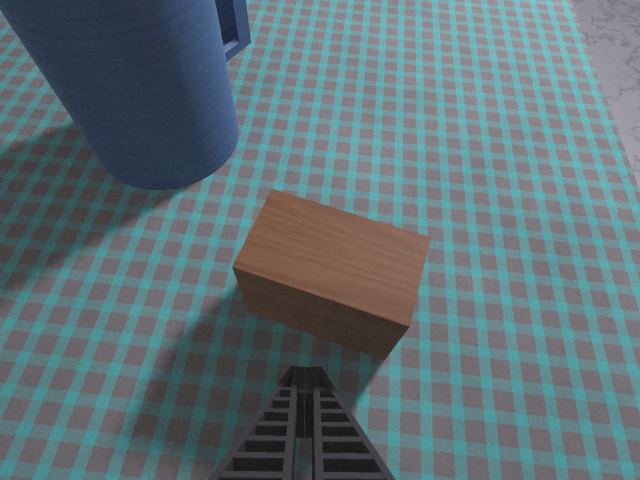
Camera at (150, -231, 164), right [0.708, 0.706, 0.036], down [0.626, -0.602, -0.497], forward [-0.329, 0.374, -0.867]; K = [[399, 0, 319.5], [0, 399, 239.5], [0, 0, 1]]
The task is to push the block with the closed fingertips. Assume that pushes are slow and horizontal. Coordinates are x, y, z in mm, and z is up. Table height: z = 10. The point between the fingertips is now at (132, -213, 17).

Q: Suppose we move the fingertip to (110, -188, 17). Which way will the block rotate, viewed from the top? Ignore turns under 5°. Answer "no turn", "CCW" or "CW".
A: CW
